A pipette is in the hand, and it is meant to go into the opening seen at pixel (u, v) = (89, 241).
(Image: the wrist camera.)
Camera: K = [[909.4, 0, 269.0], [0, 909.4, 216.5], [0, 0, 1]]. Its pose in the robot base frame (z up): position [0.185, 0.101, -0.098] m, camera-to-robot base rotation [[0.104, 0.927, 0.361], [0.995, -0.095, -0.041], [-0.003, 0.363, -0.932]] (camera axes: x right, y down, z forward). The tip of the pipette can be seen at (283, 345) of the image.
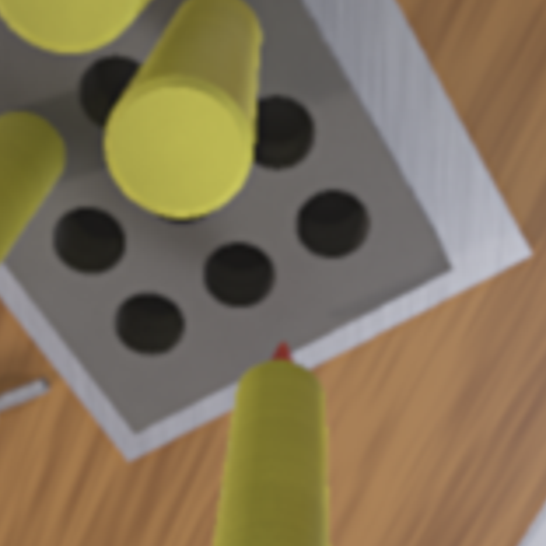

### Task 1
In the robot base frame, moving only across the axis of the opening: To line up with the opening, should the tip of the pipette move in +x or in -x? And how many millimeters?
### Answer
-x, 23.7 mm
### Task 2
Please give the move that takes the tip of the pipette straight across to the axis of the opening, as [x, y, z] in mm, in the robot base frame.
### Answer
[-23.7, -37.1, 0.0]
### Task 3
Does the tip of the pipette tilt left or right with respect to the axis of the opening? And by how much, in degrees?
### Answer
Right, 2 degrees
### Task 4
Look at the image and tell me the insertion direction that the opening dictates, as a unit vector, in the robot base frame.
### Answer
[0.00, 0.00, -1.00]
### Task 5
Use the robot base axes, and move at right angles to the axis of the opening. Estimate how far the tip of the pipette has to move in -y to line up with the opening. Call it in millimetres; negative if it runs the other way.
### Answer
37.1
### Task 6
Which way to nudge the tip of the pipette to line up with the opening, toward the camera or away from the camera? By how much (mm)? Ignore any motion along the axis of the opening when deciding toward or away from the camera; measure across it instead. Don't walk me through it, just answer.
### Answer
Toward, 11.1 mm
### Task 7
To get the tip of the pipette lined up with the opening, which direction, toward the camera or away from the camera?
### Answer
Toward
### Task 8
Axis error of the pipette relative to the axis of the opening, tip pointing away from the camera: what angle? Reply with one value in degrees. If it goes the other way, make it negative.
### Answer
0
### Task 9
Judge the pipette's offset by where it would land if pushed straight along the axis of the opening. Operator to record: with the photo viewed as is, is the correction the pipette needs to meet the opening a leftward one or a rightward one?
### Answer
Leftward
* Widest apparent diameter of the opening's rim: 76 px
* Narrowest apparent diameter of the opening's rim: 68 px
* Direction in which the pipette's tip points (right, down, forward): [0.04, -0.35, 0.94]
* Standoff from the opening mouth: 7.5 mm
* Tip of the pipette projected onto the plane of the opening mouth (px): (282, 328)
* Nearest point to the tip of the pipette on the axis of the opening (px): (81, 256)
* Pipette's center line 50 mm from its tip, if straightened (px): (286, 509)
